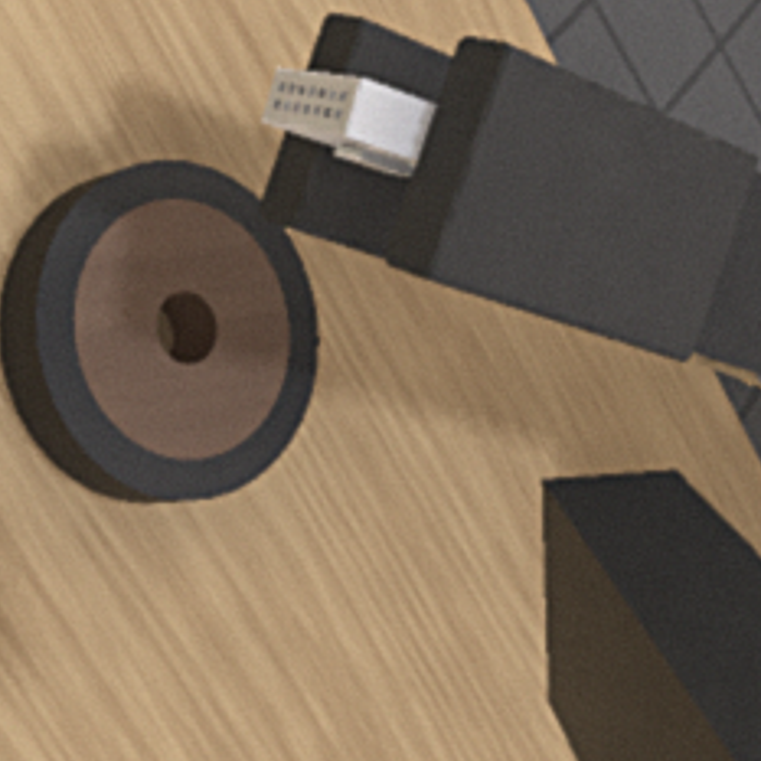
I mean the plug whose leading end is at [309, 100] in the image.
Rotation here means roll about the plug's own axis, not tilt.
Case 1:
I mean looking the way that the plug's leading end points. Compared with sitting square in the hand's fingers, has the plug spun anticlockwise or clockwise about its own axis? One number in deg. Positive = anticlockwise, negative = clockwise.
-3
